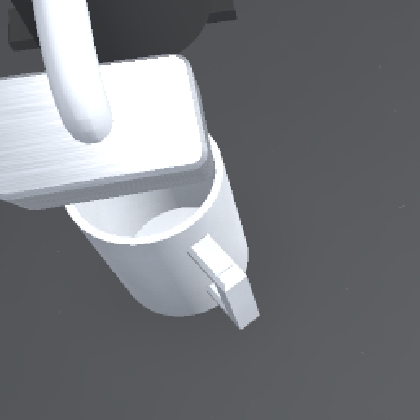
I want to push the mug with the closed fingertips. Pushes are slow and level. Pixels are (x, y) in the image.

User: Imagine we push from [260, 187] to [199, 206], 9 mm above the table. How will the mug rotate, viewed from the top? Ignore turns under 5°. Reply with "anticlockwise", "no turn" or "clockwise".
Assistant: anticlockwise

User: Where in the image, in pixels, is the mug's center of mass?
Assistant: [177, 235]

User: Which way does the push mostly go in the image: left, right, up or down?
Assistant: left
